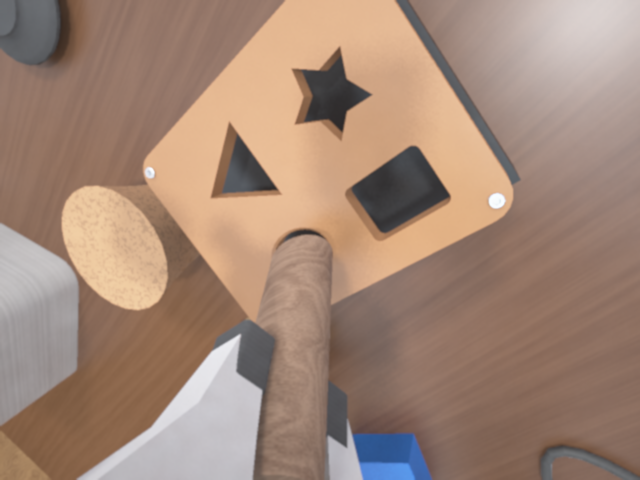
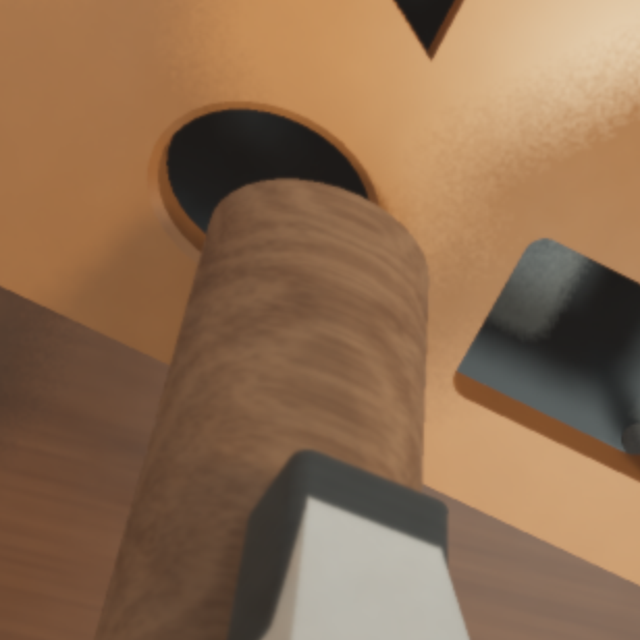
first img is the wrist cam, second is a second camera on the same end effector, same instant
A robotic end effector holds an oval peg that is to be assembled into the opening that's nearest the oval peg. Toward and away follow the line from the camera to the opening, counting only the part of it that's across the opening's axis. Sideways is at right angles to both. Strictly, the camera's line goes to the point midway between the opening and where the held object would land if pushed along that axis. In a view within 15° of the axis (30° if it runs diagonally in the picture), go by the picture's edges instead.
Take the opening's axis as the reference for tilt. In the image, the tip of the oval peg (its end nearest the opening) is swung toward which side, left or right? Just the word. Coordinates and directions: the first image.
left

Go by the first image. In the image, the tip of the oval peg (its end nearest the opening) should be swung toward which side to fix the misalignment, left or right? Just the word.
right

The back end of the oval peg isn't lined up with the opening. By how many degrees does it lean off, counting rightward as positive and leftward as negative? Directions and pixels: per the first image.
+21°

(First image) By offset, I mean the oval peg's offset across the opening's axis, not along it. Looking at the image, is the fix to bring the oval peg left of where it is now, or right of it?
The fix is to bring it left.

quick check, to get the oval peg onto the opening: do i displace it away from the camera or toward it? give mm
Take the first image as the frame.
away from the camera, 7 mm
